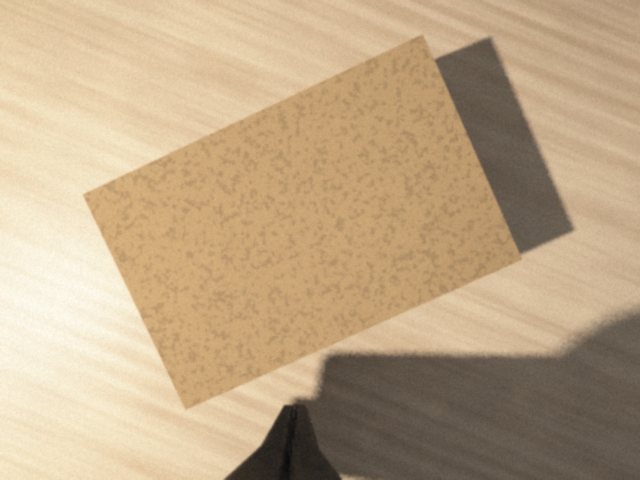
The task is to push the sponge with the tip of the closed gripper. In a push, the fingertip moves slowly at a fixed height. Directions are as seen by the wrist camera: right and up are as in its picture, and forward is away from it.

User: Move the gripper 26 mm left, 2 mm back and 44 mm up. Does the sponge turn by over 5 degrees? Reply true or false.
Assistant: true

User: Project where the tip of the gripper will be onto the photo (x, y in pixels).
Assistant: [218, 295]

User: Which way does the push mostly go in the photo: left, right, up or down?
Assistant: up

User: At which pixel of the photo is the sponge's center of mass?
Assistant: [303, 226]

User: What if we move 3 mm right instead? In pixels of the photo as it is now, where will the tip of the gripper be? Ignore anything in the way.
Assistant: [305, 426]
